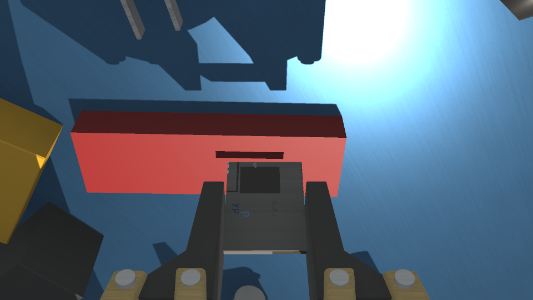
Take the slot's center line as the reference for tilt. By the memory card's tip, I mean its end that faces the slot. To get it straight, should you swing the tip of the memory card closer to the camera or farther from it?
farther

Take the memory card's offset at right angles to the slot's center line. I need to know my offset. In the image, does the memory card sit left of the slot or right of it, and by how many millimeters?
Right of it, 5.3 mm

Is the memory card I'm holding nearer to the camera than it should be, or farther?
It's nearer than it should be.

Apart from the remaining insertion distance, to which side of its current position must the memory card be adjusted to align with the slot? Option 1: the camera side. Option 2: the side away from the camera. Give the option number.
2
